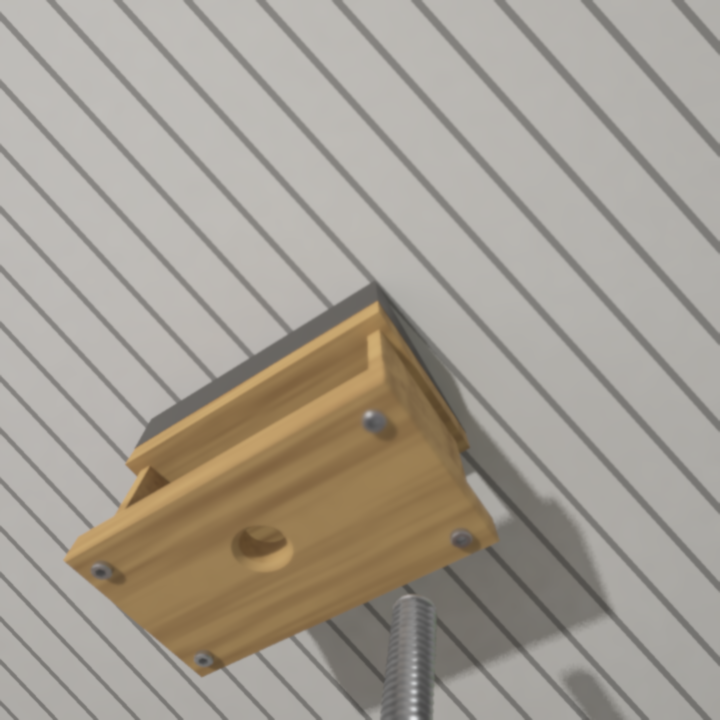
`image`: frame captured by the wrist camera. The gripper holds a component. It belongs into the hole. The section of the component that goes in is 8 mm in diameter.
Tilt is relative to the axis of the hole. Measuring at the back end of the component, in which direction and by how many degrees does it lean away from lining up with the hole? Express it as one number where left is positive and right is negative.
+9°
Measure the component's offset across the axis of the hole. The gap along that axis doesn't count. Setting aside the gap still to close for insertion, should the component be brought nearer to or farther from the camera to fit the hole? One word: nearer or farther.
nearer
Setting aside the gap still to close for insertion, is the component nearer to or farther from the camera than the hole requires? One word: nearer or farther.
farther
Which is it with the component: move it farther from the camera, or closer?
Move it closer to the camera, 5 mm.
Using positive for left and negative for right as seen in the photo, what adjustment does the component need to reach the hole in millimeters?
+29 mm
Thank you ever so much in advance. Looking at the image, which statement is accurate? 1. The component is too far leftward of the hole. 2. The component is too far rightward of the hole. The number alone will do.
2
